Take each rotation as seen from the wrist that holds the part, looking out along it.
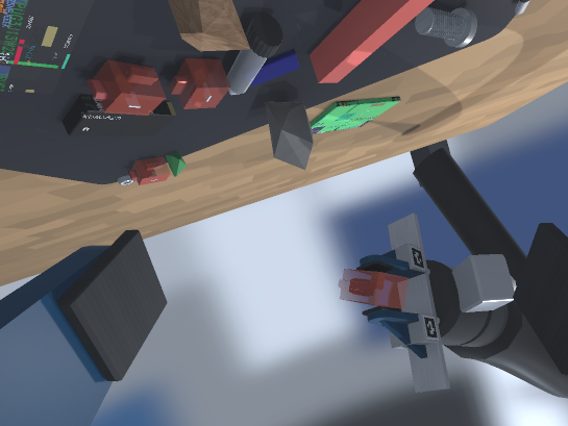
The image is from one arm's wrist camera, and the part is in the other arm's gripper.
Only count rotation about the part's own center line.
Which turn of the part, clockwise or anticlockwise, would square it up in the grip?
clockwise

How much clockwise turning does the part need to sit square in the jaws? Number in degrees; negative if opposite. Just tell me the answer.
23
